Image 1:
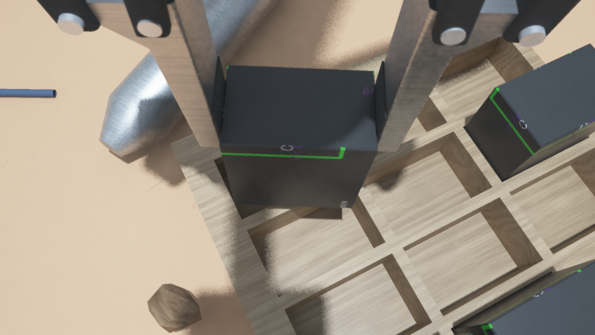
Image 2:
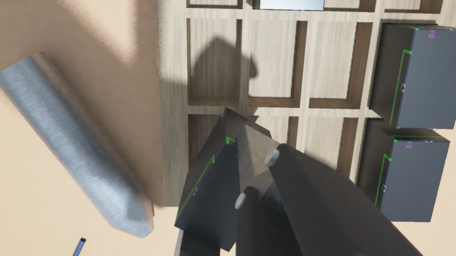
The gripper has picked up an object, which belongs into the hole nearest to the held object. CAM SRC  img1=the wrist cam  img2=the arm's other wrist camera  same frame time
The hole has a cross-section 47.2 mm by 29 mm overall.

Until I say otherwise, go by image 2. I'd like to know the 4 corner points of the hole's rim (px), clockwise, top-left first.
x=187, y=113, x=239, y=115, x=236, y=188, x=188, y=187
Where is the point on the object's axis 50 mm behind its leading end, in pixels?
x=227, y=195
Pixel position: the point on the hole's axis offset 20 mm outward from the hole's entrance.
x=211, y=167
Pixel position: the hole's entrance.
x=213, y=152
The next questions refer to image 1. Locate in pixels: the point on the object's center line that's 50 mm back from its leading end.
x=299, y=112
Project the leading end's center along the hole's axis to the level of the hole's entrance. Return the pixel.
x=294, y=179
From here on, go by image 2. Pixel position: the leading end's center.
x=227, y=152
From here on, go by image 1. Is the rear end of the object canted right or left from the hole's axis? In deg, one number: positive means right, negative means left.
1
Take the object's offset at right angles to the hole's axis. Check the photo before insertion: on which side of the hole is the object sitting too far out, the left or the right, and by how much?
The right, 6.5 mm
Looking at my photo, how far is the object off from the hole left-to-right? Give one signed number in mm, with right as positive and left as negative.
+6.5 mm
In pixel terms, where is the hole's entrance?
x=278, y=165
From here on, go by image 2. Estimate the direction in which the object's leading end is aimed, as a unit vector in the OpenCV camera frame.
[0.00, -0.31, 0.95]
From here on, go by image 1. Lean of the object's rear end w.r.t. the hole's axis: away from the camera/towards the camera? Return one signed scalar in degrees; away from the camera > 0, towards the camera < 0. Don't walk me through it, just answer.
1
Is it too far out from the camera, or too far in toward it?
Too far in toward the camera, 6.2 mm.
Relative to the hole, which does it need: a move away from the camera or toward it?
away
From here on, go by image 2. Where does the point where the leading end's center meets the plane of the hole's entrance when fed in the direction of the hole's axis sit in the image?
x=227, y=148
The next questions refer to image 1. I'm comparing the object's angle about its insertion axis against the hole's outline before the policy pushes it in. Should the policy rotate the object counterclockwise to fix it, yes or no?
Yes.
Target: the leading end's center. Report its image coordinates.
x=294, y=173
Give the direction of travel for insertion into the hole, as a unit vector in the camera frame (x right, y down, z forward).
[-0.02, 0.38, 0.92]
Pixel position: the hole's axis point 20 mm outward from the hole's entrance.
x=277, y=145
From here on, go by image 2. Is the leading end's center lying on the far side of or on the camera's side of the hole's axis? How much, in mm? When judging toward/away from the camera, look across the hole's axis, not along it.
camera's side, 3.4 mm
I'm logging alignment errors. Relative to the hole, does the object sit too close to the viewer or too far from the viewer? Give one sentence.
It sits too close to the viewer.
